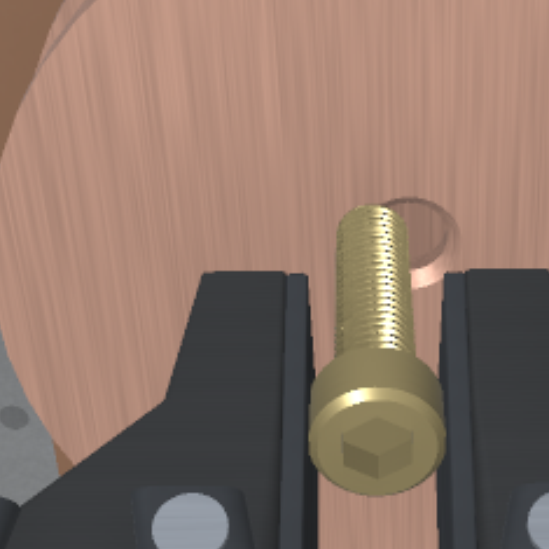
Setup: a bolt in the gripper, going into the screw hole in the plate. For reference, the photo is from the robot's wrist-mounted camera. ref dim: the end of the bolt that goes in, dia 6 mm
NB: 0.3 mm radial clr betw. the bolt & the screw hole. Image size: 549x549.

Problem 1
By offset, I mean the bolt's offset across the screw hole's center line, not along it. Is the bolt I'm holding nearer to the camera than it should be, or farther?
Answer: It's nearer than it should be.

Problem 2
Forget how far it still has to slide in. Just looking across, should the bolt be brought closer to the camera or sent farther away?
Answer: farther away

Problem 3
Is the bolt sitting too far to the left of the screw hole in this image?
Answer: Yes

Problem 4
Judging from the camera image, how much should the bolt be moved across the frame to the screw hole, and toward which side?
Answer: 3.0 mm toward the right
